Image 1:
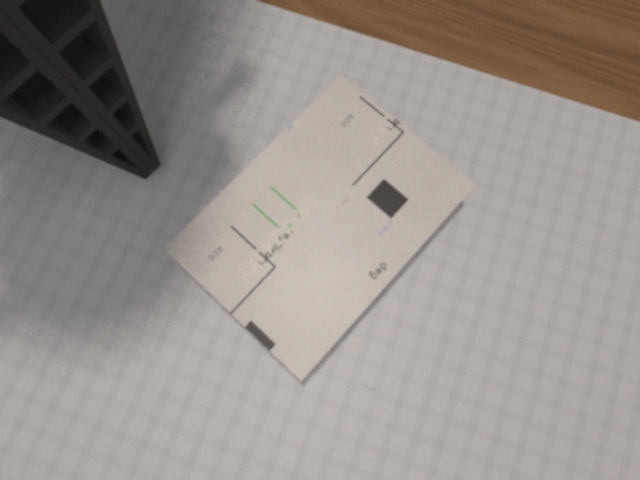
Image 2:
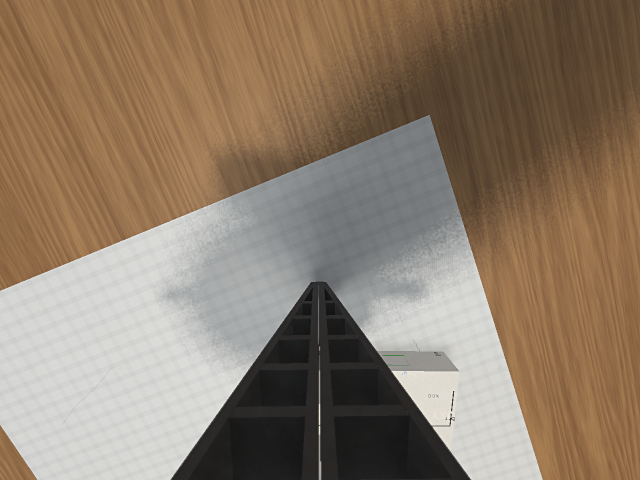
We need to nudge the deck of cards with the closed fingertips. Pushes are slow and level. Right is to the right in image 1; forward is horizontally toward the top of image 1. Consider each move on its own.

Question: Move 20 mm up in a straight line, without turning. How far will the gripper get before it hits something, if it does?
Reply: All the way

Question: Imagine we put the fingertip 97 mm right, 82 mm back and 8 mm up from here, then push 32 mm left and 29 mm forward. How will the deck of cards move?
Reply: It slides, and turns clockwise by about 20° (seen from above).

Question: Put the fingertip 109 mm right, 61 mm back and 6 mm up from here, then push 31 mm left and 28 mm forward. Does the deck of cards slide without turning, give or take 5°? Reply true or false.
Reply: true

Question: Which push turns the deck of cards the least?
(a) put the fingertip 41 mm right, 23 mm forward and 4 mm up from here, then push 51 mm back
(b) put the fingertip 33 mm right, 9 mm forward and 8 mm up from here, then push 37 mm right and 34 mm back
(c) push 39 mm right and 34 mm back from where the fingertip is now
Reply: (b)

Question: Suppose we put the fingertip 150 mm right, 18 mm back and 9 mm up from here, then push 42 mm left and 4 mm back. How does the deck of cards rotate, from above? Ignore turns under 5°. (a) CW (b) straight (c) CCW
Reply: c

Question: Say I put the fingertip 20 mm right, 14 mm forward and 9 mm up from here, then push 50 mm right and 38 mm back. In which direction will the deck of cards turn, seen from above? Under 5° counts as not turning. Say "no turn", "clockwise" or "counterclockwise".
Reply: no turn

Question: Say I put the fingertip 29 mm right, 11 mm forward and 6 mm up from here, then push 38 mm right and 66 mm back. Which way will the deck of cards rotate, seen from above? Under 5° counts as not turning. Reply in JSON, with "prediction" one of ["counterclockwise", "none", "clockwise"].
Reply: {"prediction": "counterclockwise"}

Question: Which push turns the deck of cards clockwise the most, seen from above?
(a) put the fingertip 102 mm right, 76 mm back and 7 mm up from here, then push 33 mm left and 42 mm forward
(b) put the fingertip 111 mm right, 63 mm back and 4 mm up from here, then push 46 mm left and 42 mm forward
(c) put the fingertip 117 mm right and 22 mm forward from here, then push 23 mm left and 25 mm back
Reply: (a)

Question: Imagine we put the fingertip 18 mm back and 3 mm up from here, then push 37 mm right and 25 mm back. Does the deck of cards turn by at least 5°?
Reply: Yes

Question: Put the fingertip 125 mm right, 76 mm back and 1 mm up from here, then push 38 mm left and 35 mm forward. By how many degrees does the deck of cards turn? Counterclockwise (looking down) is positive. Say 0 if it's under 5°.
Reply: 0

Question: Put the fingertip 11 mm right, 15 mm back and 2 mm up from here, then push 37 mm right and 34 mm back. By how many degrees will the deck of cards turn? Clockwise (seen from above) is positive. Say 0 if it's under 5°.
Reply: -29

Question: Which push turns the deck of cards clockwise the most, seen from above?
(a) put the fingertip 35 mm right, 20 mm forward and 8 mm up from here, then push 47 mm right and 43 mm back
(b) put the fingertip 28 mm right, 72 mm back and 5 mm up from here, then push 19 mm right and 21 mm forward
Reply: (a)
